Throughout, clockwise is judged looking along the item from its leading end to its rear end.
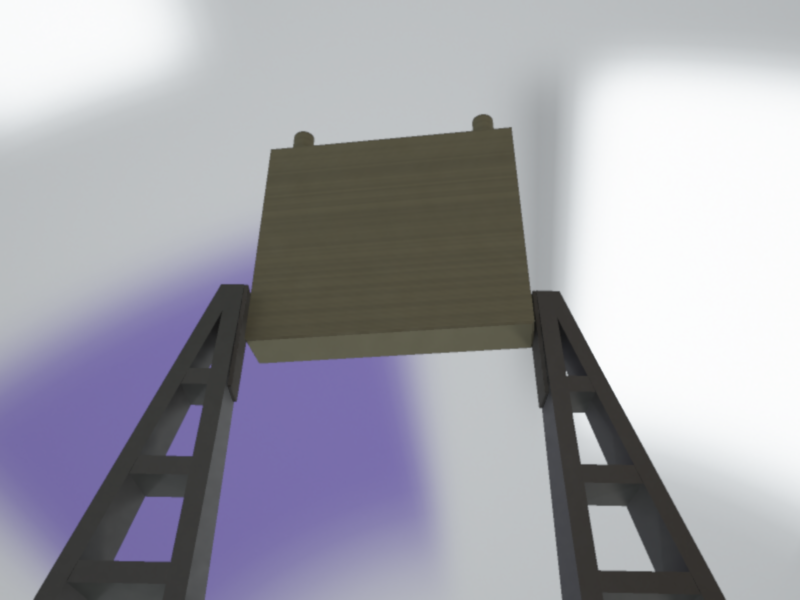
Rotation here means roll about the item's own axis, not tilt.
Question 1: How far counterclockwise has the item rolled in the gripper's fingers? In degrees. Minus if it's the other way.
-8
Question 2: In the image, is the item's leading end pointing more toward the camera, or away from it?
away
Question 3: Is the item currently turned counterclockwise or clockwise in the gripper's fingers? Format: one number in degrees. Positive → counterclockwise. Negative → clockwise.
-8
